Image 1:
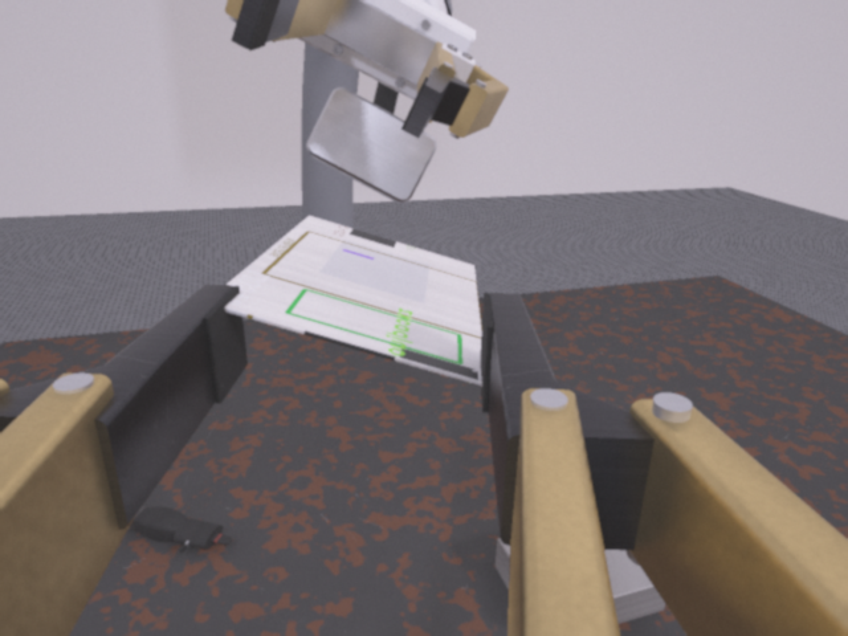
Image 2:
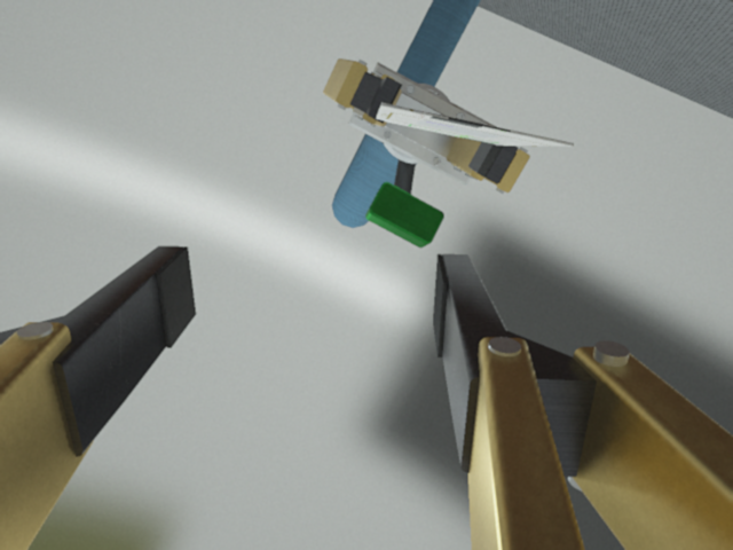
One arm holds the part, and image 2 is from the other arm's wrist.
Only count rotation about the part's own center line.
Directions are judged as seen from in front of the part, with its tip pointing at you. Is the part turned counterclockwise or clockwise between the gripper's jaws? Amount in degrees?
Counterclockwise, 16°
